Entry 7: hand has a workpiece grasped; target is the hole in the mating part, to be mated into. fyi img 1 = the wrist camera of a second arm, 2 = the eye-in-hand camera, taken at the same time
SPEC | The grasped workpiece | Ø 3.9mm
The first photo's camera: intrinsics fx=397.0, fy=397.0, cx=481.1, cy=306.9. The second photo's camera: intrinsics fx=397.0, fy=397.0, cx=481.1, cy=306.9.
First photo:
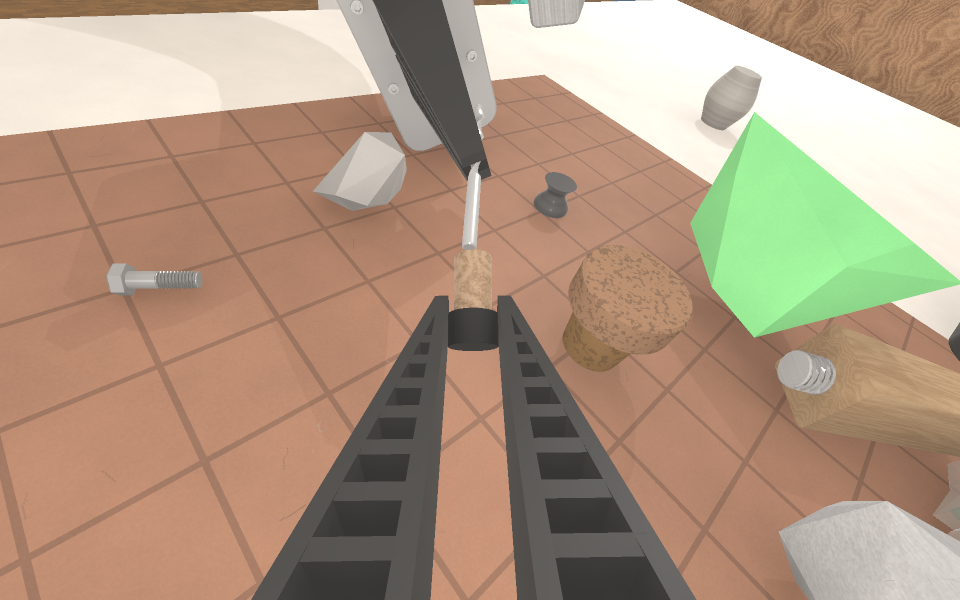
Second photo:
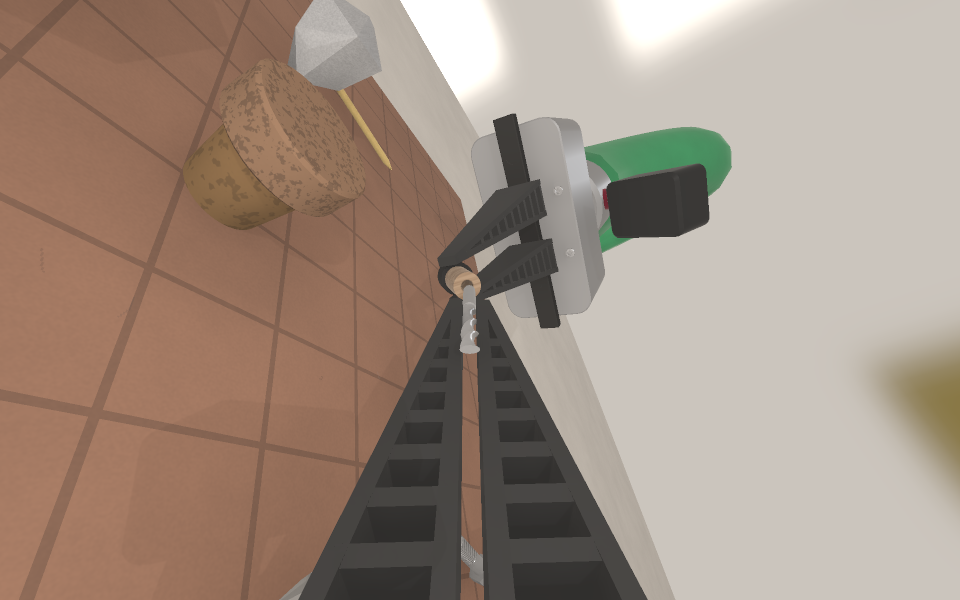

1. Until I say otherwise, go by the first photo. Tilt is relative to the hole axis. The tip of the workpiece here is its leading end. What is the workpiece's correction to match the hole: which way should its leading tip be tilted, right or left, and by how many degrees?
Right, 4 degrees
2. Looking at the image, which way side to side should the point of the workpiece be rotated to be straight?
Right
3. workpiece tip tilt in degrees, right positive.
-4
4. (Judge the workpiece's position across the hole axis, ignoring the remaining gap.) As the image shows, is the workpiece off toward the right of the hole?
No
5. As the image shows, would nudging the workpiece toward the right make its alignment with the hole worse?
No
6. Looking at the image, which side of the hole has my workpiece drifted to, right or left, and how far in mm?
Left, 1 mm
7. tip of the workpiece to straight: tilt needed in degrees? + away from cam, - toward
+13°
